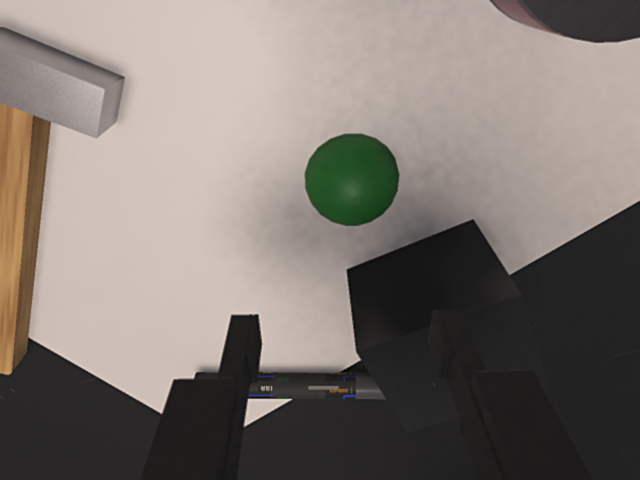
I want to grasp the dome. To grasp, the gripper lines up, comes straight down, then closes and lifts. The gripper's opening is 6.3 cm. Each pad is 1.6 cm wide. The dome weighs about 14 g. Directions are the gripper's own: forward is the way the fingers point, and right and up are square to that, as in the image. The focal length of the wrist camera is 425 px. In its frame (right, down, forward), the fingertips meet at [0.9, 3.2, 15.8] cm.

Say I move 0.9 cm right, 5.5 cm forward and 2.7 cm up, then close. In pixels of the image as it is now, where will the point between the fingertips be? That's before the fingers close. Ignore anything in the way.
[359, 193]

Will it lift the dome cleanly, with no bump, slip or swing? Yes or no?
No

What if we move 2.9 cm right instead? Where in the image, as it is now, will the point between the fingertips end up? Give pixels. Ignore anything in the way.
[423, 325]

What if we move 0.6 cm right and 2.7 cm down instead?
[357, 375]

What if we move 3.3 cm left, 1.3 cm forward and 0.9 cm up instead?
[258, 288]
